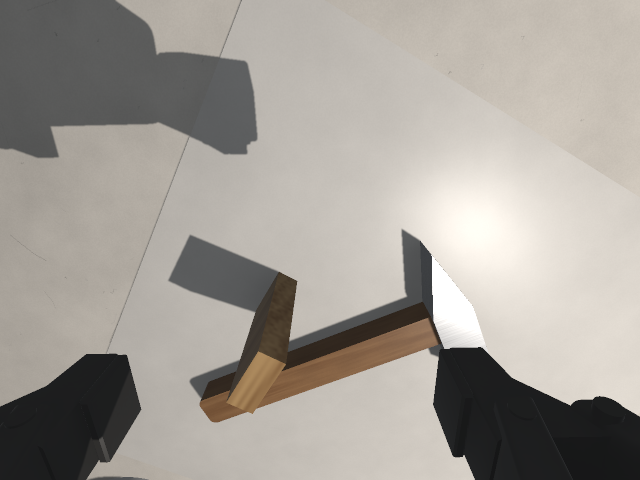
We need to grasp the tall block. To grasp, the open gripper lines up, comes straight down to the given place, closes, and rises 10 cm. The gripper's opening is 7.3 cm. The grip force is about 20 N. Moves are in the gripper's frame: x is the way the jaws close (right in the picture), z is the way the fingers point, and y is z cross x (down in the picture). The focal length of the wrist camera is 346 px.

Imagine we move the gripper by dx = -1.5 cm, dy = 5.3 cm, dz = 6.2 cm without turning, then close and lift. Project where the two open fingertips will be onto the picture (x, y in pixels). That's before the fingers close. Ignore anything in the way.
(192, 375) and (349, 372)

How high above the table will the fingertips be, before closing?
6.0 cm

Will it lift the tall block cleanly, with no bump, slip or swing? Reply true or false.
true

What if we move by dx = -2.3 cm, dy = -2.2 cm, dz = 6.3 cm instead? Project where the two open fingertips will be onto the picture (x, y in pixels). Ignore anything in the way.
(144, 220) and (330, 216)
